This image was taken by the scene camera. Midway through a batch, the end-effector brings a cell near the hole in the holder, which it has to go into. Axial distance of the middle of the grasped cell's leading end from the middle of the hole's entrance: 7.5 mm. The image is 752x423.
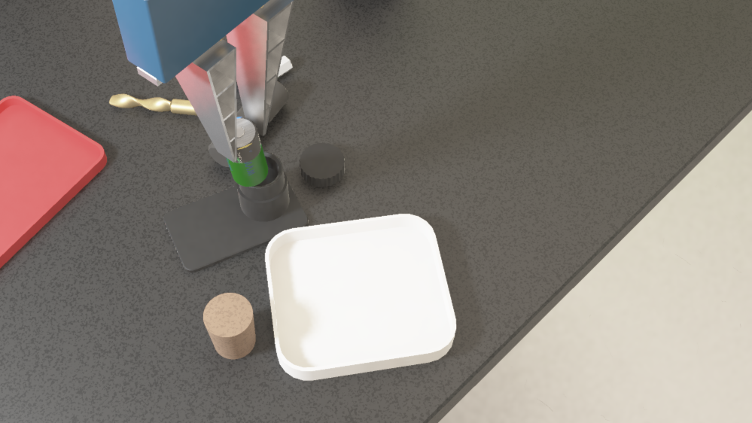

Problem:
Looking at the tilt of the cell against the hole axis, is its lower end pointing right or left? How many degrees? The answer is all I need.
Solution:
right, 4.2 degrees
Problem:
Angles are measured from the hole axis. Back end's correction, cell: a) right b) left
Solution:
a
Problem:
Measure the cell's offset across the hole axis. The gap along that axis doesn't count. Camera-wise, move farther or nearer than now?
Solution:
Farther
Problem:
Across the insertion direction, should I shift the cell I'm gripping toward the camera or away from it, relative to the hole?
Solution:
I should shift it away from the camera.
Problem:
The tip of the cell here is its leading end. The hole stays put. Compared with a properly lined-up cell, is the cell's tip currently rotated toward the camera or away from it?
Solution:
The tip is rotated 3.7° away from the camera.
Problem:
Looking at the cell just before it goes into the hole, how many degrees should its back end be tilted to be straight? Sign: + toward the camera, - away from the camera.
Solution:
-3.7°
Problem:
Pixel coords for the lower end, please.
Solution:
[250, 171]
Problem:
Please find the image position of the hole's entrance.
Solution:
[259, 169]
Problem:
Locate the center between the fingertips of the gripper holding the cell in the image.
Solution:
[241, 142]
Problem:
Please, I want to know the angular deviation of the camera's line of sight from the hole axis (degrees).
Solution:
36.2 degrees
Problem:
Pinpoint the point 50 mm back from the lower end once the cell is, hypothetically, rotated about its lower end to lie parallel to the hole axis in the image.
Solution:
[242, 128]
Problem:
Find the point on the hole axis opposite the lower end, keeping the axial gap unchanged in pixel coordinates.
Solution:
[258, 163]
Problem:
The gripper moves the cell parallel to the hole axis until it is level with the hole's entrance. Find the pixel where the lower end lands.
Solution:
[251, 177]
